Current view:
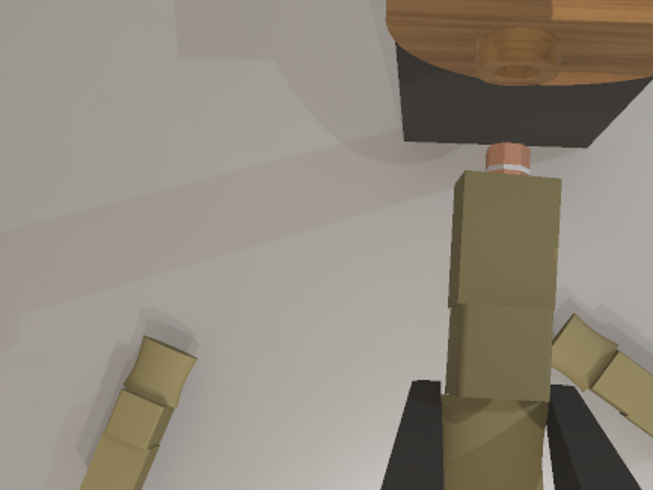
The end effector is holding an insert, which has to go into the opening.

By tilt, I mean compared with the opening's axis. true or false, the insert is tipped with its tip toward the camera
false
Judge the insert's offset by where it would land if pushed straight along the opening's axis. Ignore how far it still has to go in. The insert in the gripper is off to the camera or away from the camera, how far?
To the camera, 6 mm.
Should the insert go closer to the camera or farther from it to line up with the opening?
Farther
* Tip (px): (508, 148)
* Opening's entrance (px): (517, 73)
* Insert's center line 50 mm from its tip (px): (493, 421)
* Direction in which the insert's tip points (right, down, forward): [0.06, -1.00, 0.02]
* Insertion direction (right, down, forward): [0.04, -1.00, -0.04]
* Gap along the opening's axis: 15 mm
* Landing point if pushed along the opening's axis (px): (512, 63)
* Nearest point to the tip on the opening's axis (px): (513, 155)
